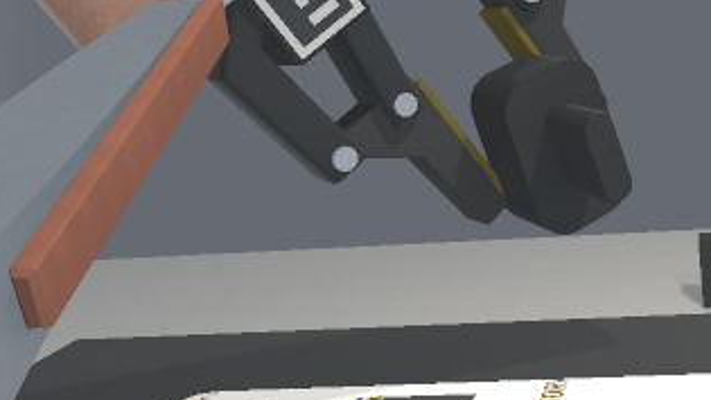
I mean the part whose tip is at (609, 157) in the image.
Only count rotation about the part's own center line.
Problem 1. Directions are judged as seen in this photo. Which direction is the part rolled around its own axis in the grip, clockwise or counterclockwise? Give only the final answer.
Clockwise
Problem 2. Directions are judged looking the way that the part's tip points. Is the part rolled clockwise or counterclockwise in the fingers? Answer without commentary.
Counterclockwise
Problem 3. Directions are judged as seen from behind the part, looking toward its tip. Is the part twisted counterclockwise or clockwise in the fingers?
Counterclockwise
